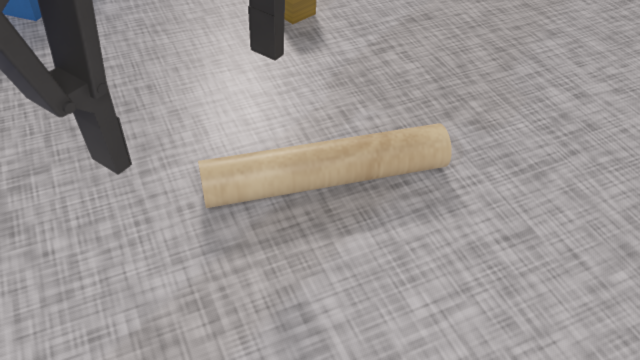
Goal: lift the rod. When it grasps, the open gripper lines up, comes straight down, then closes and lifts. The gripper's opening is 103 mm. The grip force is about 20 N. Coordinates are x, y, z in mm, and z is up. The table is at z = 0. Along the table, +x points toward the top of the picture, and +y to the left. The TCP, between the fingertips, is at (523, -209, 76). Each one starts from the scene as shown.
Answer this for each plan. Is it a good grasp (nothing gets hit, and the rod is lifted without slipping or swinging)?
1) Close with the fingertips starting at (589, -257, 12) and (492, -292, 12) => Yes
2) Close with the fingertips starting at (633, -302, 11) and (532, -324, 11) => Yes
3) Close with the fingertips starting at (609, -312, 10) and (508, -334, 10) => Yes
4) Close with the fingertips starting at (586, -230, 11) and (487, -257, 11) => Yes
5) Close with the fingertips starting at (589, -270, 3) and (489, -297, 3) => Yes
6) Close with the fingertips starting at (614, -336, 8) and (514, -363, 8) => Yes
